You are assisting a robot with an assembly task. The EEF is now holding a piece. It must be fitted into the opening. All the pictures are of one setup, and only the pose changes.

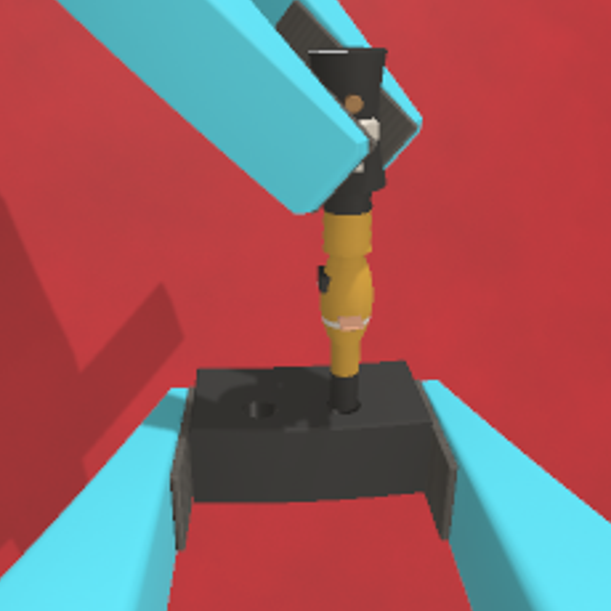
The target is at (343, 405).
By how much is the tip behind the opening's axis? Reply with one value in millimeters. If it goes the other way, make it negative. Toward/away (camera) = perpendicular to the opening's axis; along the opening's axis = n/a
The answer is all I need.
0
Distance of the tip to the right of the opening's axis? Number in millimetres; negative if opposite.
0

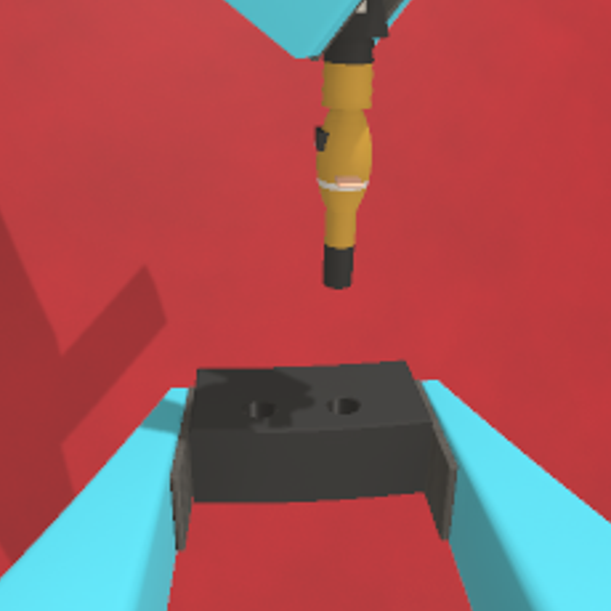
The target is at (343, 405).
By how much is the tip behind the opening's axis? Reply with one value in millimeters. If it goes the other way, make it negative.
1
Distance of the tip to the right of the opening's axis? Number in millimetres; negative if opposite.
-2

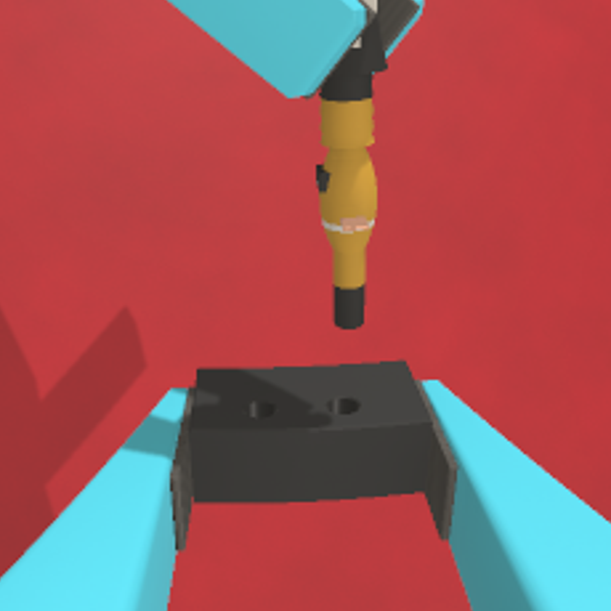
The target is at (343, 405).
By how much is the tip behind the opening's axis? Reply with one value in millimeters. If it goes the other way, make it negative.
-5
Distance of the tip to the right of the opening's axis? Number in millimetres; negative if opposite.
1

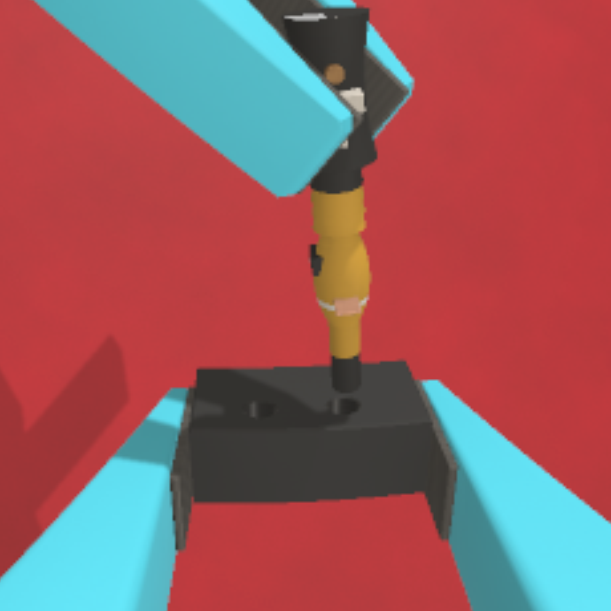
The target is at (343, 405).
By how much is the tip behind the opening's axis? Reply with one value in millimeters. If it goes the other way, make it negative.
-4
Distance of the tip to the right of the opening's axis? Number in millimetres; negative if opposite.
0

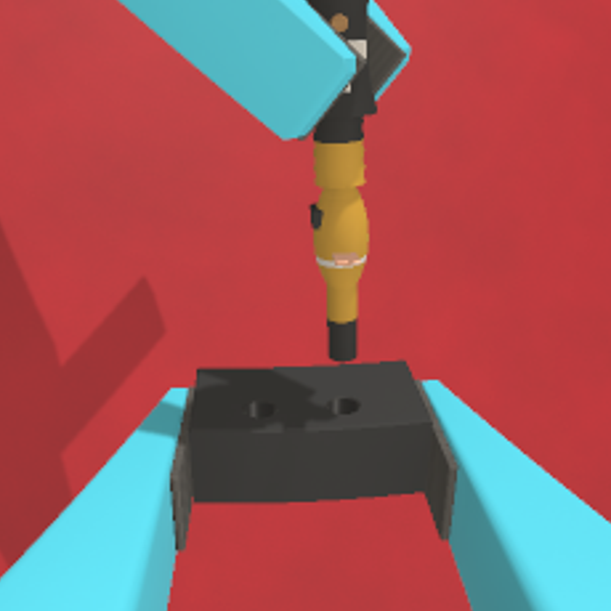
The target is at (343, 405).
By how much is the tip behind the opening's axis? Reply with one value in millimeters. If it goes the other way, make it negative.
-3
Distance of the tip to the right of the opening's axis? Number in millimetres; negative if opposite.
0

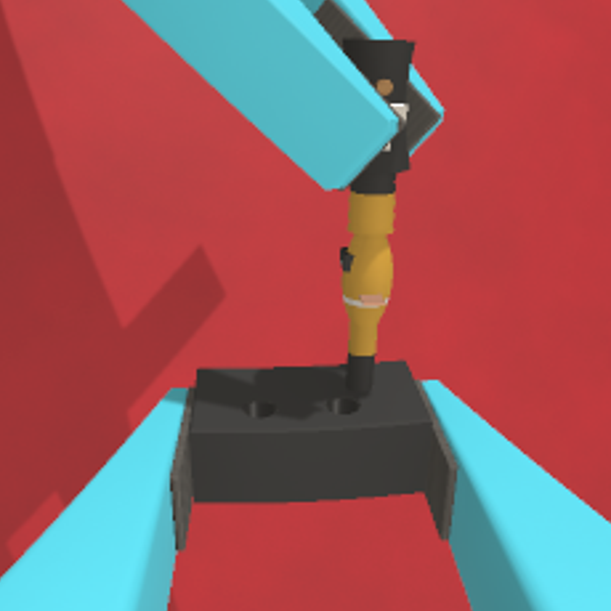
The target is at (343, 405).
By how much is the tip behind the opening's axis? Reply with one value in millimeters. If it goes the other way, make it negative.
4
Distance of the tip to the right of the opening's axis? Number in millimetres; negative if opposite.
2

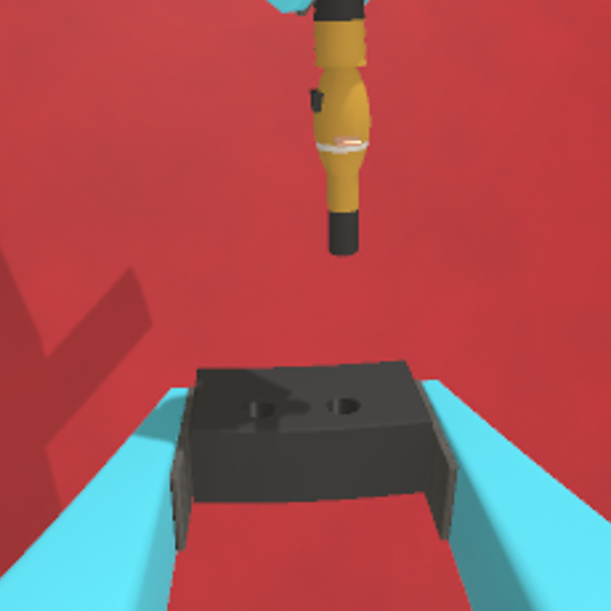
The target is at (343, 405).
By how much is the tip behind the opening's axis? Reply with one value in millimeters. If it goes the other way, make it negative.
-1
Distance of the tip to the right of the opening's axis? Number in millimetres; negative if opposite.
-1

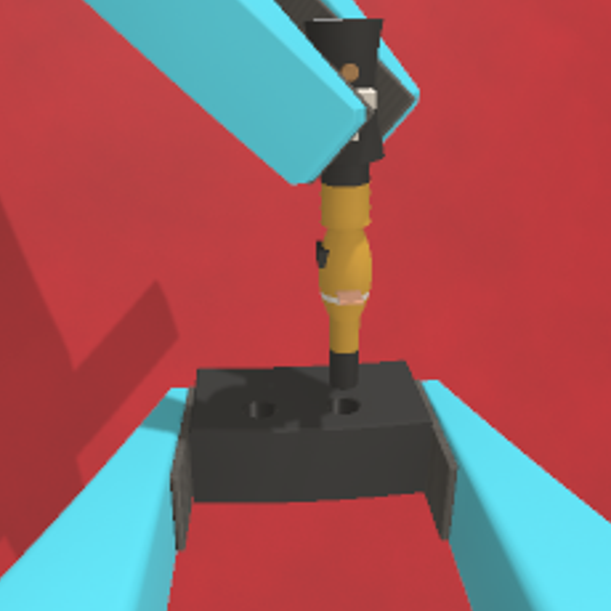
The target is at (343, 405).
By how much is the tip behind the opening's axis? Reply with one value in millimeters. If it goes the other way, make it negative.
0
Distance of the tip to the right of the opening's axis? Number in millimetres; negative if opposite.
0
